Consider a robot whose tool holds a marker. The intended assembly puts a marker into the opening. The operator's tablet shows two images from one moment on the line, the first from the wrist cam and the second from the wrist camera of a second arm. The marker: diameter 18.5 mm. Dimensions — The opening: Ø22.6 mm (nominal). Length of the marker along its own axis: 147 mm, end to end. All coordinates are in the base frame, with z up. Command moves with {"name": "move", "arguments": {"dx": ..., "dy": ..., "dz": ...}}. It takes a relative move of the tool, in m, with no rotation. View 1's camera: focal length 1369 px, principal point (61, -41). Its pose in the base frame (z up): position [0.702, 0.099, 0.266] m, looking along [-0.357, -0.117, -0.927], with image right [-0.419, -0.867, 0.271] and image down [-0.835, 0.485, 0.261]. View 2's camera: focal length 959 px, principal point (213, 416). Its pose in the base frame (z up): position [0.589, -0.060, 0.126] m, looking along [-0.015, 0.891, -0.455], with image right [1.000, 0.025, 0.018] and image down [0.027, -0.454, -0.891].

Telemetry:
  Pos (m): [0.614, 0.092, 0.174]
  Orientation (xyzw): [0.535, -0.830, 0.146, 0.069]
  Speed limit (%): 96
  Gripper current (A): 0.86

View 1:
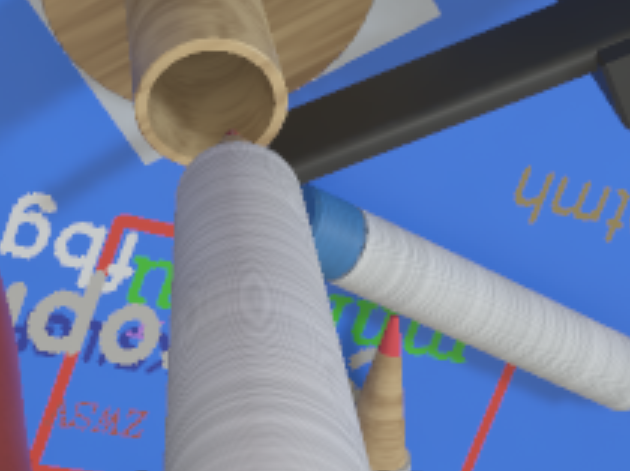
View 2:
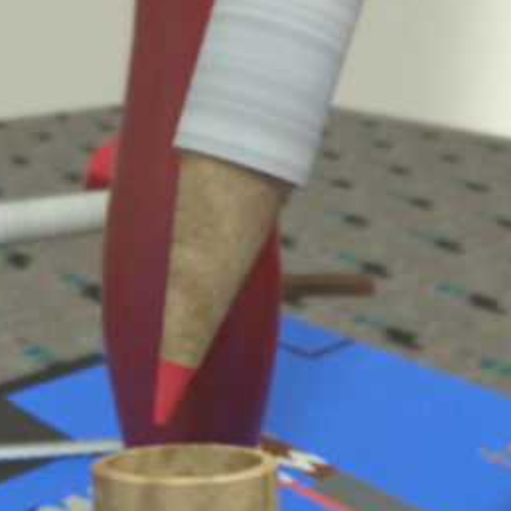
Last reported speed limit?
96%
